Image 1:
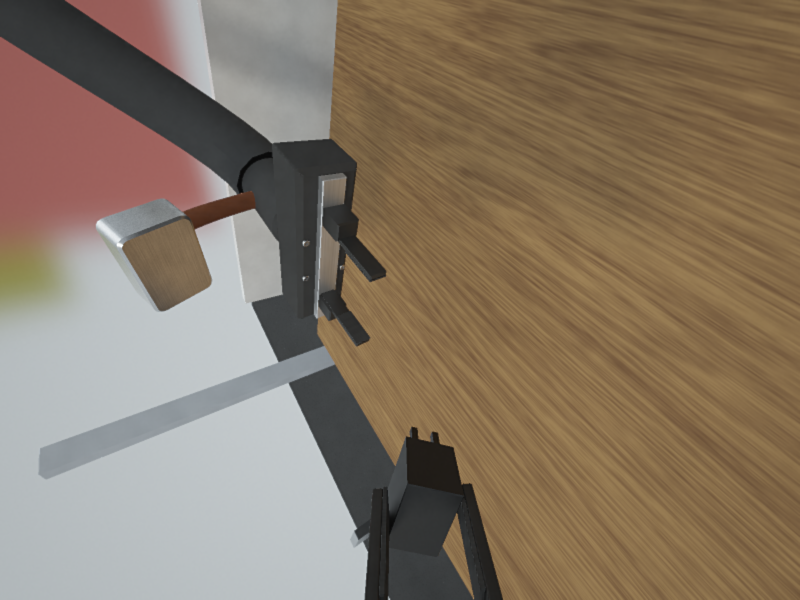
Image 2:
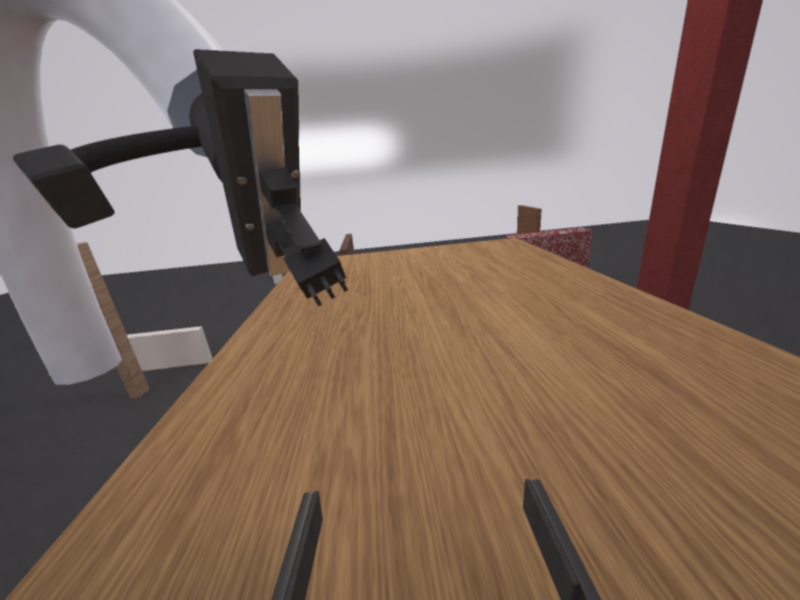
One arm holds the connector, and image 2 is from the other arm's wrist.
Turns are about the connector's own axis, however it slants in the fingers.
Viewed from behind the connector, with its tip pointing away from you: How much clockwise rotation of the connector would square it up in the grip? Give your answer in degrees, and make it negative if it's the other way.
-19
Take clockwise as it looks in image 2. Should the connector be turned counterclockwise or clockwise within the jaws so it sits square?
Clockwise
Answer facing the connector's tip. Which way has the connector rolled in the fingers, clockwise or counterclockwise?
Counterclockwise
